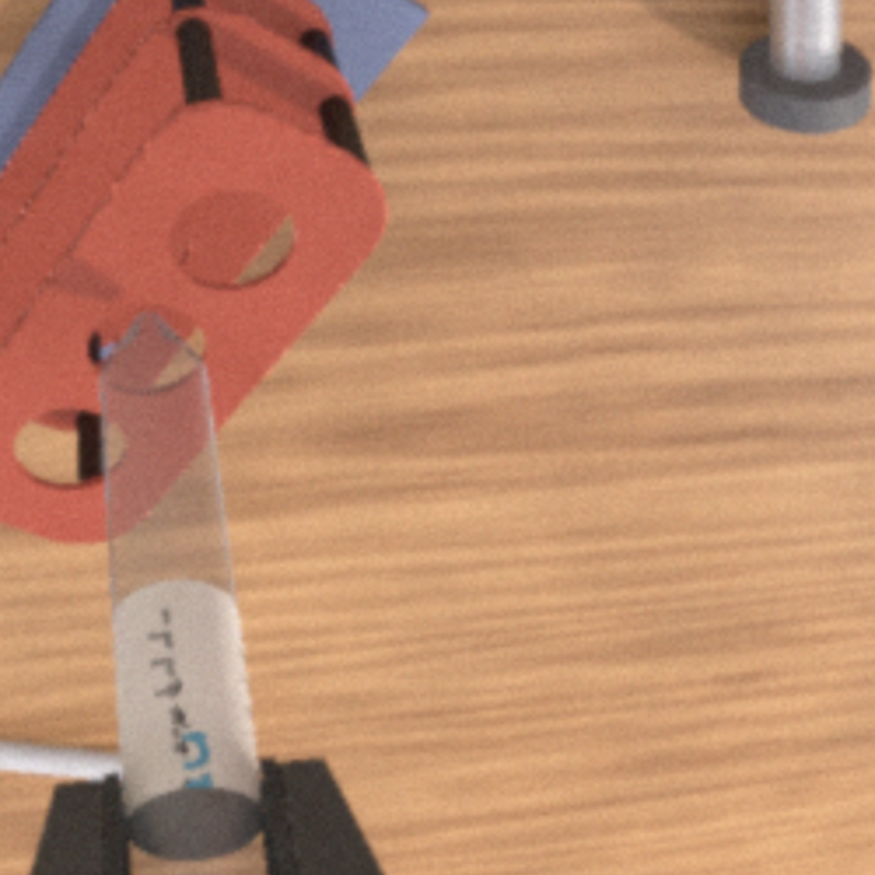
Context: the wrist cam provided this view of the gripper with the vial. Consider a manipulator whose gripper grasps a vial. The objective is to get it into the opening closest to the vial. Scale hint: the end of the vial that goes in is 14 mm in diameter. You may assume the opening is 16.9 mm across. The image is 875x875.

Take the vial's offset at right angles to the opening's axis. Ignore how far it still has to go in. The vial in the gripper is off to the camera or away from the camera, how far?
To the camera, 7.5 mm.

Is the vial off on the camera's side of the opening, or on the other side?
the camera's side
